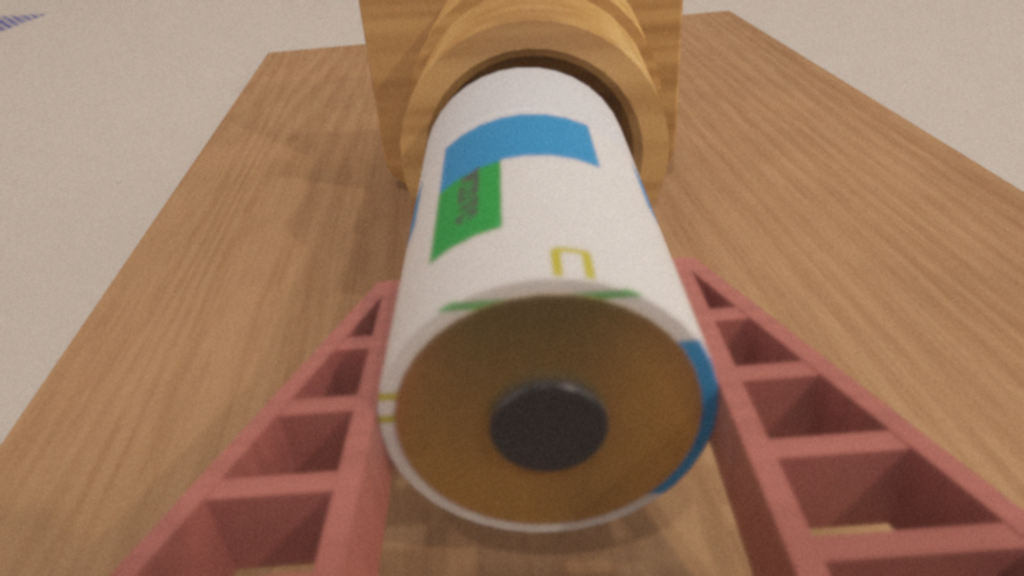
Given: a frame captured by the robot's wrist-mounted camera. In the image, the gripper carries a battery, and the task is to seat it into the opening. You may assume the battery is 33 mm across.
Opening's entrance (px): [533, 158]
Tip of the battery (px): [525, 166]
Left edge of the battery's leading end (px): [425, 165]
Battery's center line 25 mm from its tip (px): [532, 240]
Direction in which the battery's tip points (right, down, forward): [-0.02, -0.54, 0.84]
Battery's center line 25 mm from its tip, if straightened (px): [522, 239]
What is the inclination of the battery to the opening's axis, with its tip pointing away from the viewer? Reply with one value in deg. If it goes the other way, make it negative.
0
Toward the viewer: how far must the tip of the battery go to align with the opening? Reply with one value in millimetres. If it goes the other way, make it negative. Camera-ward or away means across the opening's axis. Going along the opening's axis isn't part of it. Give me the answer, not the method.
0.1
